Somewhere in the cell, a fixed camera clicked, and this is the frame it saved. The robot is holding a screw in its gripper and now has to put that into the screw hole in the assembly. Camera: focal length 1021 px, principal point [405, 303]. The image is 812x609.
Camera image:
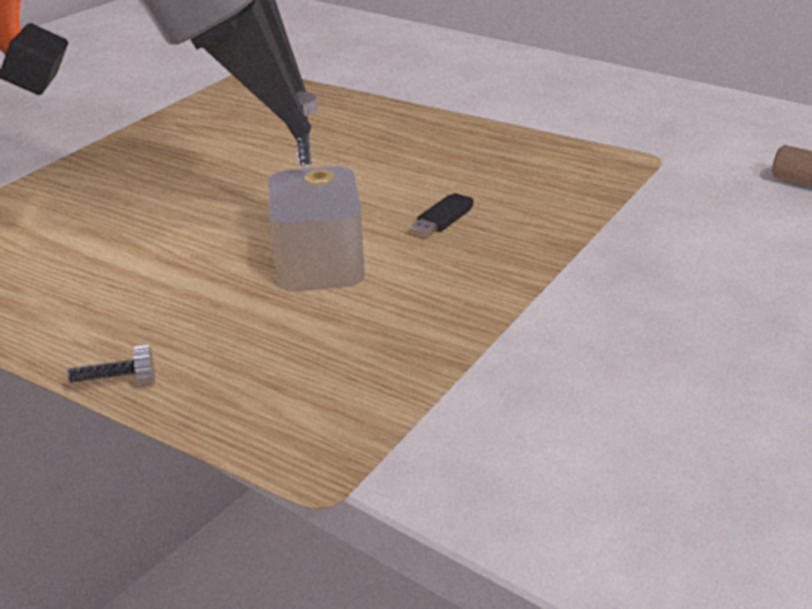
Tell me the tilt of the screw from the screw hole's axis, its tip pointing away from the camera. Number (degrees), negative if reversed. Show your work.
If it were straight, the screw would be seen about 65° from end-on
It's seen about 65° from end-on
Its rear end leans 65 - 65 = 0°
Answer: 0
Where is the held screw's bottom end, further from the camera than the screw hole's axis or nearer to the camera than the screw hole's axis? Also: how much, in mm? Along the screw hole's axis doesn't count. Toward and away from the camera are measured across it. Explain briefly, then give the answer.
Tip at [305, 163], screw hole at [319, 175]
Gap along the axis ≈ 7.3 mm
Pushed straight in, it lands at [306, 175]
Its miss has a component of 0.7 px further from the camera
Scale that way ≈ 0.78 px/mm
Offset = 0.7 / 0.78 = 0.9 mm
Answer: 0.9 mm further
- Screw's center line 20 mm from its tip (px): [302, 130]
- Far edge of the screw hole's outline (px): [319, 171]
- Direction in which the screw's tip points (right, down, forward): [0.03, 0.84, 0.55]
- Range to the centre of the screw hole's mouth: 58.3 cm
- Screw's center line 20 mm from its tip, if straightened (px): [302, 130]
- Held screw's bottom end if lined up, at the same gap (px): [318, 163]
